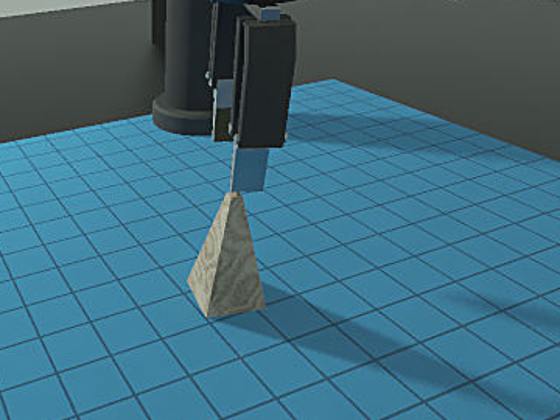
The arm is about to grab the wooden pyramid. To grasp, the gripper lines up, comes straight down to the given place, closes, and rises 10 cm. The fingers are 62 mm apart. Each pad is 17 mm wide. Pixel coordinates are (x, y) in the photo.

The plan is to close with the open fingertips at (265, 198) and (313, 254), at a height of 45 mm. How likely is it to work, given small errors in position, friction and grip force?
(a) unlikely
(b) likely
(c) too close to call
a
